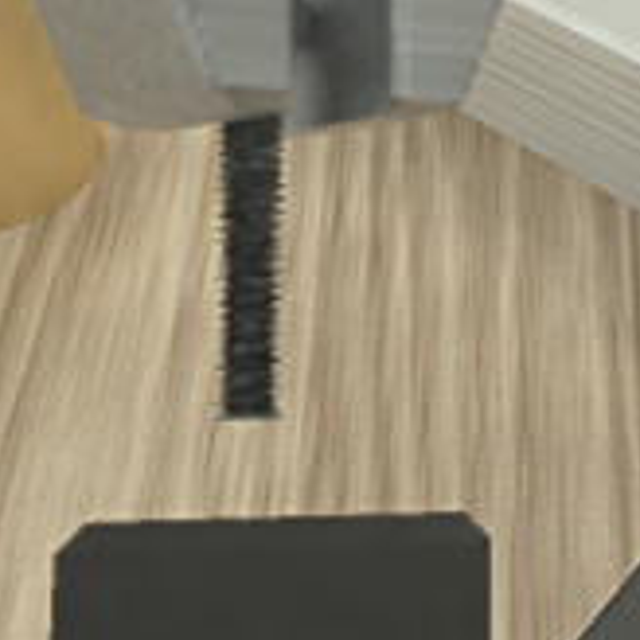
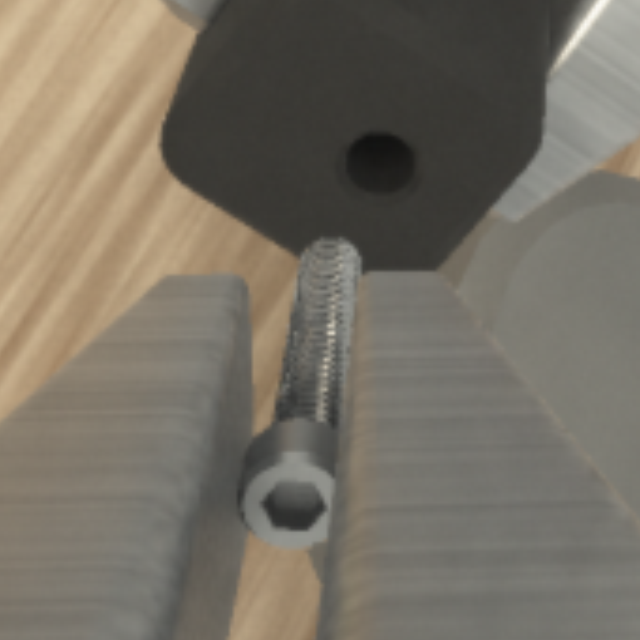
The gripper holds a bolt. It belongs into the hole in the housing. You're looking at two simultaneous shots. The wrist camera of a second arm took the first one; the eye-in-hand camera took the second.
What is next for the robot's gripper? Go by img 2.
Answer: Swing the bolt's back end 3 degrees away from the camera, pivoting on its tip. Shift the bolt 1.4 mm right and 3.2 mm toward the camera. Then slide it straight in.

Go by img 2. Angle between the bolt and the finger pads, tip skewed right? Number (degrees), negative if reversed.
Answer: 0
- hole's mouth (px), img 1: (238, 517)
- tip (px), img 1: (248, 420)
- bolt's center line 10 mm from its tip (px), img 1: (250, 177)
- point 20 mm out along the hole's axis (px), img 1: (250, 20)
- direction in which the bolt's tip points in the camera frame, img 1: [0.03, 0.98, -0.18]
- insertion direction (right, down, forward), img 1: [0.03, 0.97, -0.24]
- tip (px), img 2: (331, 262)
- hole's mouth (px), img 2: (379, 168)
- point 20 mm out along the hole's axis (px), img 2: (328, 437)
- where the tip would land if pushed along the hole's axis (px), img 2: (340, 217)
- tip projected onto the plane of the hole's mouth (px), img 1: (245, 517)

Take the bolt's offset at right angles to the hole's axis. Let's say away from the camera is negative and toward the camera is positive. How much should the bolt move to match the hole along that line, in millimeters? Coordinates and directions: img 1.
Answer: +3.5 mm

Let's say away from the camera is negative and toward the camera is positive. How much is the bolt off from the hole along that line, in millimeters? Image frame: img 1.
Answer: -3.5 mm
